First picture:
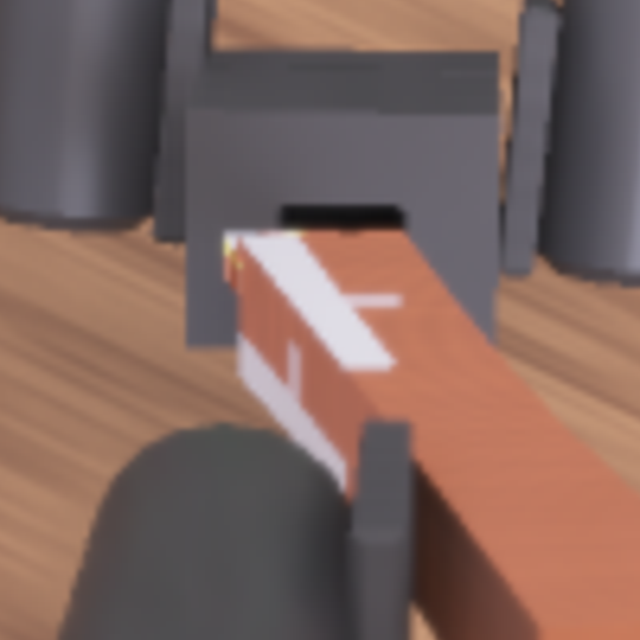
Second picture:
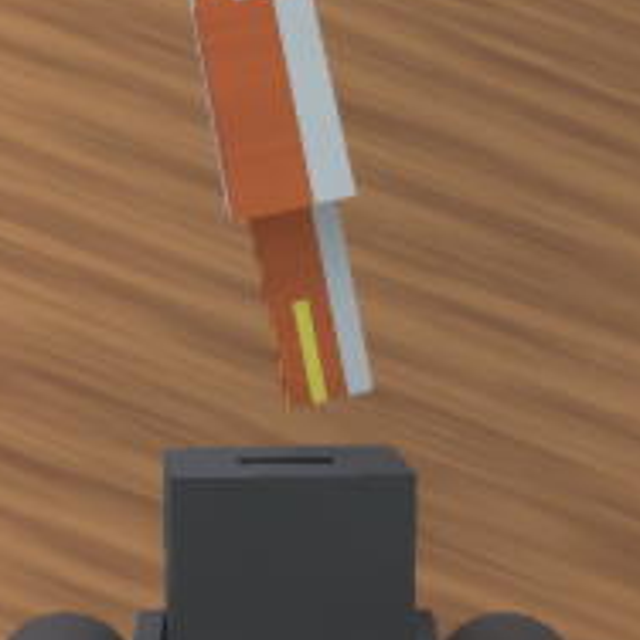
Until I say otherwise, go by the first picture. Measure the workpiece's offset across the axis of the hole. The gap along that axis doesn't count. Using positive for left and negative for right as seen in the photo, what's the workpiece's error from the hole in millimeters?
+3.3 mm
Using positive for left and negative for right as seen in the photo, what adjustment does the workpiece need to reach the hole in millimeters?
-3.3 mm
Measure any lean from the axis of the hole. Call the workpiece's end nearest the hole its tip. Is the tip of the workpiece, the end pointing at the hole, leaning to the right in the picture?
No
